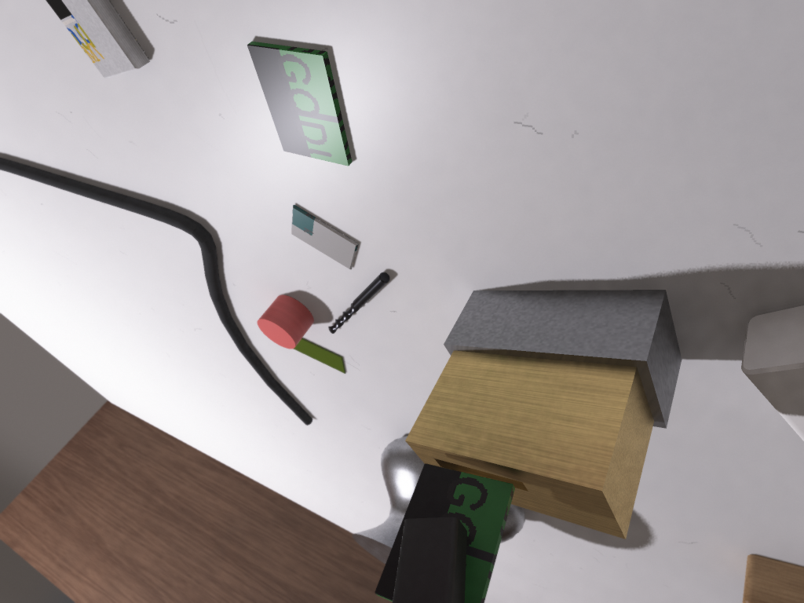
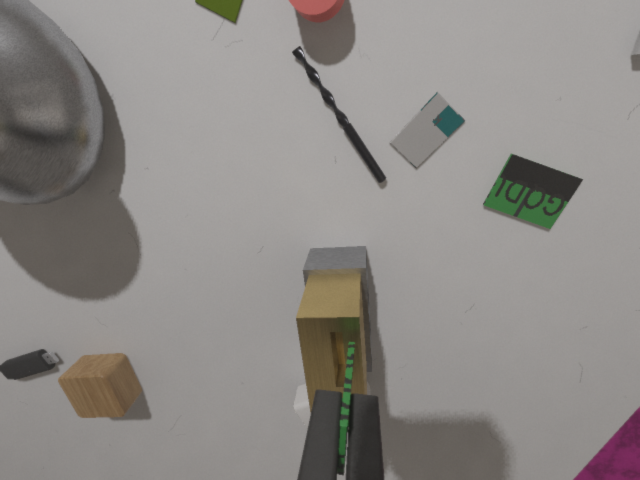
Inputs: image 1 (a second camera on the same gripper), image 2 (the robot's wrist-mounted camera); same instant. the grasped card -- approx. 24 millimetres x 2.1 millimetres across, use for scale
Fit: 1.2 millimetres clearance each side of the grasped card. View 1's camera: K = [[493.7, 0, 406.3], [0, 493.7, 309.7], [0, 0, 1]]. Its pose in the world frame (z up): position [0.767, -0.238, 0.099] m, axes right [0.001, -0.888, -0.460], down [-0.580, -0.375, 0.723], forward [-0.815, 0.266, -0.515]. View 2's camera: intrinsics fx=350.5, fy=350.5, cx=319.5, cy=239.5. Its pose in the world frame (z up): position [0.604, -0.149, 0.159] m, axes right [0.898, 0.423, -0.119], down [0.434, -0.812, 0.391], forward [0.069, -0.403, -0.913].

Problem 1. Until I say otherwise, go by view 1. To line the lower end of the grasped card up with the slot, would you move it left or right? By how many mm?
right, 2.3 mm
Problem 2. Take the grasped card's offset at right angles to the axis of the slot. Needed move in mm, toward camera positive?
-3.7 mm
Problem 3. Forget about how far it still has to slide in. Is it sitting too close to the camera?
Yes
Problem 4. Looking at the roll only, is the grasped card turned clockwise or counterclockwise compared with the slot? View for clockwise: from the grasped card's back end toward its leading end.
clockwise
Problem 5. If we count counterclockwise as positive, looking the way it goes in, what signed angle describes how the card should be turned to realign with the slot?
7°
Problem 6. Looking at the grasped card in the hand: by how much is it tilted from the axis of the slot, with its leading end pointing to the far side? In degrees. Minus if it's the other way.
1
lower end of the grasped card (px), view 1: (468, 474)
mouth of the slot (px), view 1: (478, 473)
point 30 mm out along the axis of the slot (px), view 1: (427, 592)
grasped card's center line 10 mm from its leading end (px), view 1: (455, 513)
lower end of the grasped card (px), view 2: (350, 365)
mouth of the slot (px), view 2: (339, 360)
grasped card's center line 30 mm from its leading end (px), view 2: (342, 445)
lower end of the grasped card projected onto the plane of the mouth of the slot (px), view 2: (350, 360)
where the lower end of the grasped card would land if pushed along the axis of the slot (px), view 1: (472, 465)
